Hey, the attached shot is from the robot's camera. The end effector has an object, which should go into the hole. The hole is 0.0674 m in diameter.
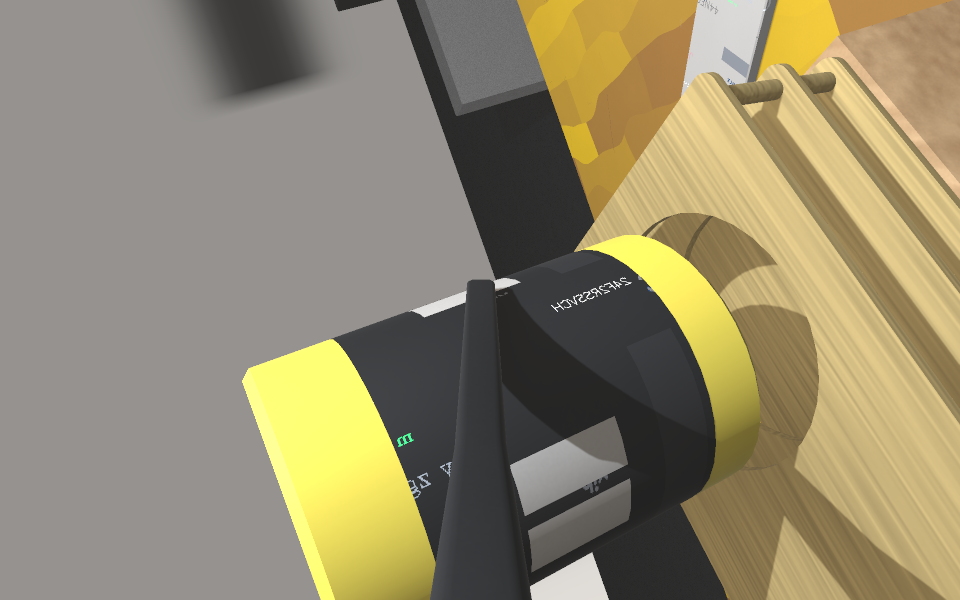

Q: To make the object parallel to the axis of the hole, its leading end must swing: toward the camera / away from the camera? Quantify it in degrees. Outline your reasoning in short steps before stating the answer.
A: If it were straight, the object would be seen about 53° from end-on
It's seen about 57° from end-on
Its rear end leans 57 - 53 = 4° away from the camera, so its leading end points toward the camera
Answer: away, 4°

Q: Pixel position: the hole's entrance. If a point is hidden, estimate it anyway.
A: (703, 342)

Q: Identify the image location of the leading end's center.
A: (665, 354)

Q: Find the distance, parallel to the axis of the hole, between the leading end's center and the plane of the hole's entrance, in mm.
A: 12.1 mm

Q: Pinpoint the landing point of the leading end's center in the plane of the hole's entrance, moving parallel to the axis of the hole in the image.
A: (702, 342)

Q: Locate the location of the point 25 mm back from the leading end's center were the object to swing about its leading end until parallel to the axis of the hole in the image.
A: (583, 382)

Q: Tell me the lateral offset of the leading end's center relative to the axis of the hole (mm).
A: 0.3 mm
